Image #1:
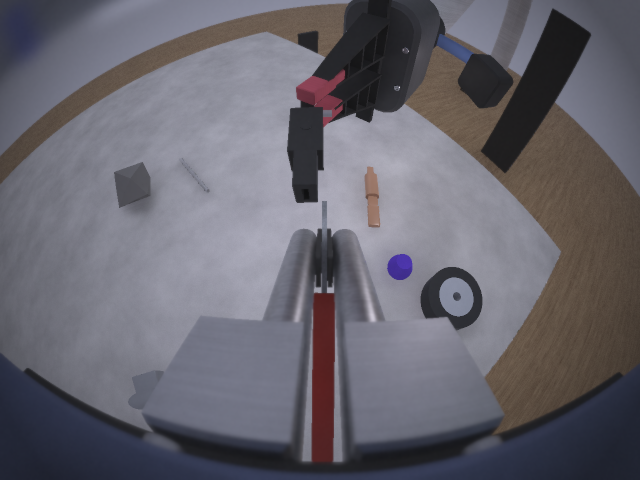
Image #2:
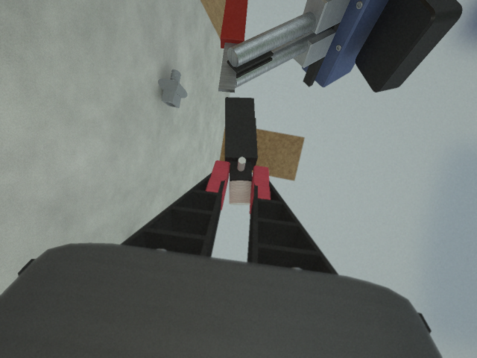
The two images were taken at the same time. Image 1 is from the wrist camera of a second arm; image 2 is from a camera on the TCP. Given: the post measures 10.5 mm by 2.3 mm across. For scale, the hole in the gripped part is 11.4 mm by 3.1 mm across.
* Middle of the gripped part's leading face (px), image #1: [305, 194]
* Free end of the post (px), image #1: [324, 206]
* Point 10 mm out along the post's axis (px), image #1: [324, 188]
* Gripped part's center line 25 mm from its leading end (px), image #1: [306, 150]
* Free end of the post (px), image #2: [226, 90]
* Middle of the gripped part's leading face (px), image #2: [239, 102]
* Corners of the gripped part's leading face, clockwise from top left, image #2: [225, 96], [254, 97], [252, 108], [225, 107]
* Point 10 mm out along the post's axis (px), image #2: [225, 102]
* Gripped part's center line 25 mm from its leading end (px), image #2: [239, 134]
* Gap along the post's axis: 1.3 mm
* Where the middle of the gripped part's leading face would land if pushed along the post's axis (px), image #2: [239, 101]
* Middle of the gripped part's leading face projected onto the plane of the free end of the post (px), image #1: [305, 197]
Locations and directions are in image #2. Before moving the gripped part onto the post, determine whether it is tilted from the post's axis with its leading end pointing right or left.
Left
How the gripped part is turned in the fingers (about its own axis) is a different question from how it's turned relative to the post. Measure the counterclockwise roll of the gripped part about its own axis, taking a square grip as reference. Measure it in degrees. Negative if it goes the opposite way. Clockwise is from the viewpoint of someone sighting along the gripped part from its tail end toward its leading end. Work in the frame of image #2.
-0.7
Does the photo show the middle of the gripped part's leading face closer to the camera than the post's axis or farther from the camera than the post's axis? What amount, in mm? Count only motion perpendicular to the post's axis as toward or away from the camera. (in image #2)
8.3 mm farther
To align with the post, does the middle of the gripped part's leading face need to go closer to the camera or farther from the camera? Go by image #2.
Closer
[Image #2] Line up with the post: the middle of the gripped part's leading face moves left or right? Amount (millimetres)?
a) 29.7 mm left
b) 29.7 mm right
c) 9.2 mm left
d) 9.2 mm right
c
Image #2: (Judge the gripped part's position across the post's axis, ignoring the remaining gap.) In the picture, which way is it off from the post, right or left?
right
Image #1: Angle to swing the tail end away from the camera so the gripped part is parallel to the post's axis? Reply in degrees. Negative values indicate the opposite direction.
4.8
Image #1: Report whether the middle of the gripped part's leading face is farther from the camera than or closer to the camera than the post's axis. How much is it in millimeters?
8.5 mm closer
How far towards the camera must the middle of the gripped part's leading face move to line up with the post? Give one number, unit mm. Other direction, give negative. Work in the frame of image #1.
-8.5
